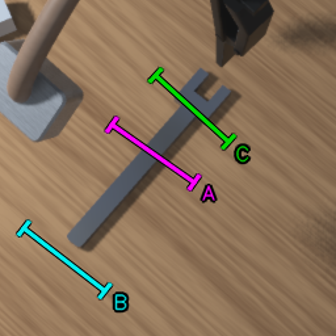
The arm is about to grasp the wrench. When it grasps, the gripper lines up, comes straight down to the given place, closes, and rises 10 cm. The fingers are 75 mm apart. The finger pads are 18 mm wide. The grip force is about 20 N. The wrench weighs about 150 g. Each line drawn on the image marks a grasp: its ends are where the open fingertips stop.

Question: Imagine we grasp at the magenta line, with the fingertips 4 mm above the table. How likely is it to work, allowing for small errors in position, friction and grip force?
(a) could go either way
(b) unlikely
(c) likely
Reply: c
